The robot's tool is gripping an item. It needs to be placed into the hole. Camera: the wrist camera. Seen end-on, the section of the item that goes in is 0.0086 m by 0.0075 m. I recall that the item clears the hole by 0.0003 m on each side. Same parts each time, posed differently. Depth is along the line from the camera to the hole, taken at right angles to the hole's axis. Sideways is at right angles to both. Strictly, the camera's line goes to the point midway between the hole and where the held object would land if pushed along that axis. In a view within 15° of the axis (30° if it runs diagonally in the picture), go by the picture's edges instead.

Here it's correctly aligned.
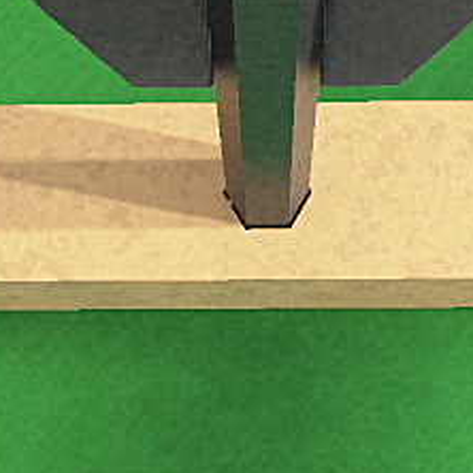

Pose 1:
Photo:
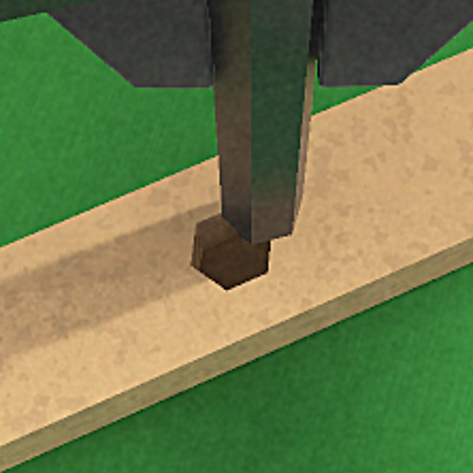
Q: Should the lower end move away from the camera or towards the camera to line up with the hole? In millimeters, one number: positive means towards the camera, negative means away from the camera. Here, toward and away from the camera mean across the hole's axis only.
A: 3.0
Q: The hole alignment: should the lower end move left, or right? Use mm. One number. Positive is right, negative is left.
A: -3.5
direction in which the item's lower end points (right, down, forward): [0.01, 0.37, 0.93]

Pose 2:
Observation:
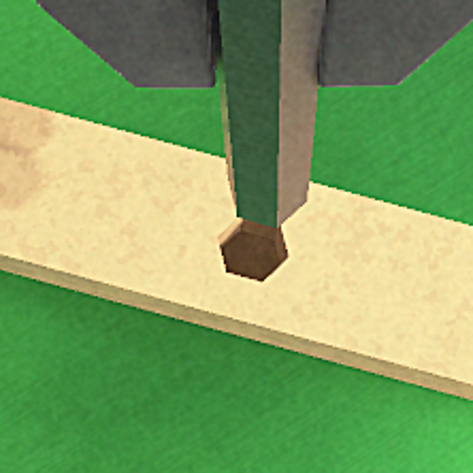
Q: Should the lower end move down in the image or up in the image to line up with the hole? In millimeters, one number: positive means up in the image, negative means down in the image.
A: -0.2
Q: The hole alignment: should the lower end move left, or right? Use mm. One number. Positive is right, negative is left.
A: -0.2
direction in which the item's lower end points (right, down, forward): [0.02, 0.31, 0.95]

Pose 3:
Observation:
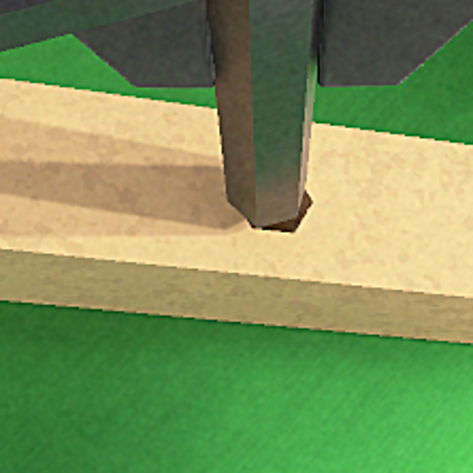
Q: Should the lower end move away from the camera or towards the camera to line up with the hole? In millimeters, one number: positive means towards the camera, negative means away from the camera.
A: -1.7
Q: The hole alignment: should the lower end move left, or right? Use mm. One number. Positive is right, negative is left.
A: 0.7
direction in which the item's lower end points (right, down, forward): [0.02, 0.31, 0.95]

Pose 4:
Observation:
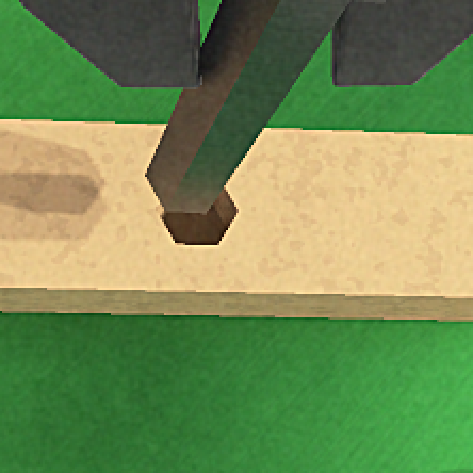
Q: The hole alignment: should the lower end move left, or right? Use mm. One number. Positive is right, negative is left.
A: 1.8
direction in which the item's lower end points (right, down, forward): [-0.21, 0.26, 0.94]

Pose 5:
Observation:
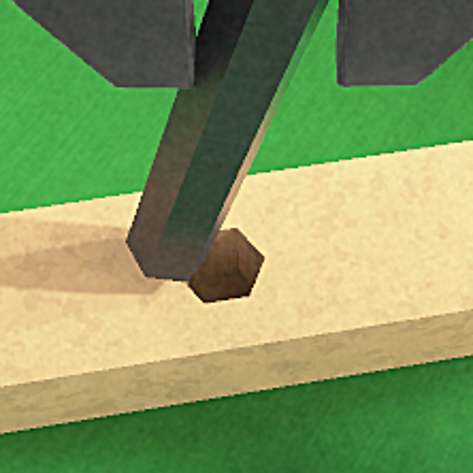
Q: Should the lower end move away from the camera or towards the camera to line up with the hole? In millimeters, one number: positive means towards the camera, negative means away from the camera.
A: 1.0
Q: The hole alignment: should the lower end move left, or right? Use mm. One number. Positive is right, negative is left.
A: 5.2
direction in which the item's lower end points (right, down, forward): [-0.25, 0.51, 0.82]

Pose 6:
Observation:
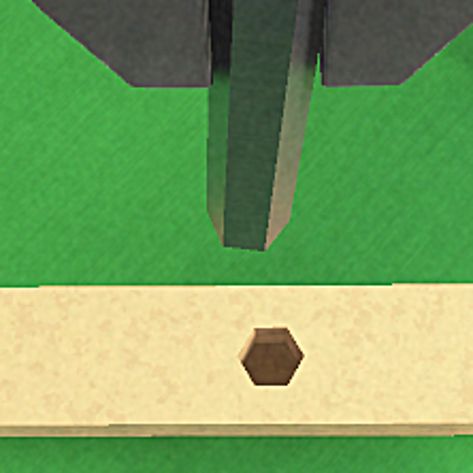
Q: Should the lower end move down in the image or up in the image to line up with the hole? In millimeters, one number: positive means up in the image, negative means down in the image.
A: -5.5
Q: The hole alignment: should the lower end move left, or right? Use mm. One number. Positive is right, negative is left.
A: 2.4
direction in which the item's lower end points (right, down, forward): [-0.03, 0.40, 0.92]

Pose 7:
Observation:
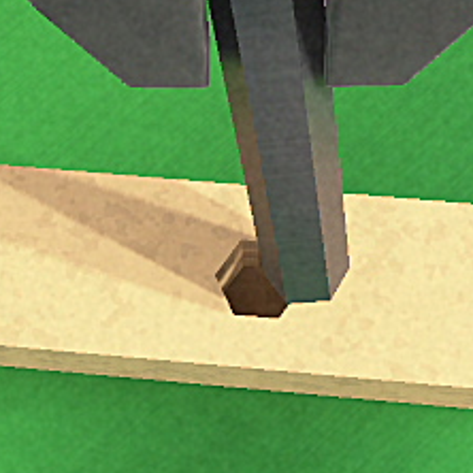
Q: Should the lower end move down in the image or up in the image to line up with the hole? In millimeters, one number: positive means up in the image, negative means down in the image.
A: 0.7
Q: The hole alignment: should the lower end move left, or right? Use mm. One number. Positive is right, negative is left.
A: -4.8
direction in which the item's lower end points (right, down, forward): [0.13, 0.59, 0.80]
